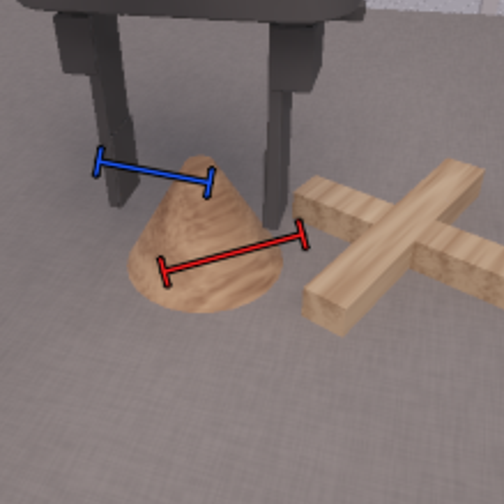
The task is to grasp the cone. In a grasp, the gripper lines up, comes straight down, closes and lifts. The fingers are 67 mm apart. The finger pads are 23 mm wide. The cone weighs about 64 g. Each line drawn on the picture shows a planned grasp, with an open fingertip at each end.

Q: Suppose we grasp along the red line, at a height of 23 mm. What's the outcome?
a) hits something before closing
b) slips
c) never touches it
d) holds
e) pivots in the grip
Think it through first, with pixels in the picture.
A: Open fingertips: (163, 271) and (302, 234)
Way in: clear.
The fingers overlap it by 14 mm from their tips.
They meet a corner or a slope.
That's too steep for friction to hold.
Answer: b
